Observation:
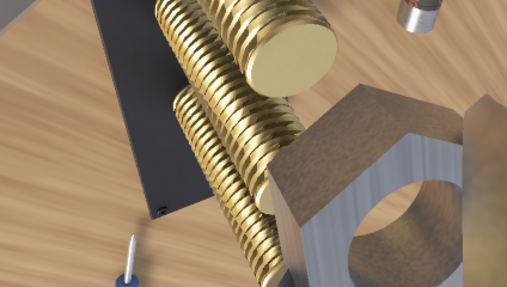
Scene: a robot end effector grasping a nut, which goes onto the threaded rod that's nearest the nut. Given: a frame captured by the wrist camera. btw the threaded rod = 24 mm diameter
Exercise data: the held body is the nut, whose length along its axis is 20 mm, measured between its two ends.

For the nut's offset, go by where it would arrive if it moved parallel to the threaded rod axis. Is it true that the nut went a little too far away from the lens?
No
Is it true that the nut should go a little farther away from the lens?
Yes
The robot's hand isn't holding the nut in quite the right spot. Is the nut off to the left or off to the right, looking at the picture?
It's off to the left.
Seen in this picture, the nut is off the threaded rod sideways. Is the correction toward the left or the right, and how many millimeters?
Toward the right, 1.6 mm
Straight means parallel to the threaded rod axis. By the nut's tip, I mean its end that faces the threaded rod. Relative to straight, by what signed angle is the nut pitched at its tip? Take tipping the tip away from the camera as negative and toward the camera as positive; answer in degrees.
-22°
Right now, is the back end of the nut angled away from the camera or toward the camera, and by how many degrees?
Toward the camera, 22 degrees
